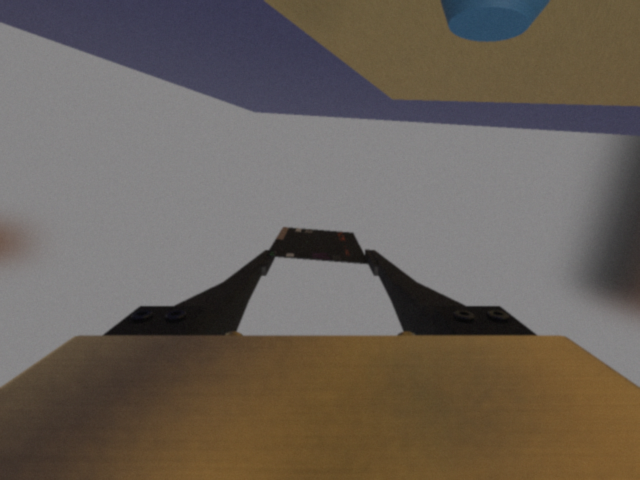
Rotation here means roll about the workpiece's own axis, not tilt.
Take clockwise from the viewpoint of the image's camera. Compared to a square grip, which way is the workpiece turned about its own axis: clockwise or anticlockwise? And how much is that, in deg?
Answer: Clockwise, 5°
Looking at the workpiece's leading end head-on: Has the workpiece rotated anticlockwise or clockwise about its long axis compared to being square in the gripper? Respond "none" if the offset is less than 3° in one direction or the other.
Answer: Anticlockwise
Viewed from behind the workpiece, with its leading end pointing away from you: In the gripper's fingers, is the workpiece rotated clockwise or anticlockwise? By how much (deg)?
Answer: Clockwise, 5°
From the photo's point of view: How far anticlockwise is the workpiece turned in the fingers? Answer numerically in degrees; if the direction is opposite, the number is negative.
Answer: -5
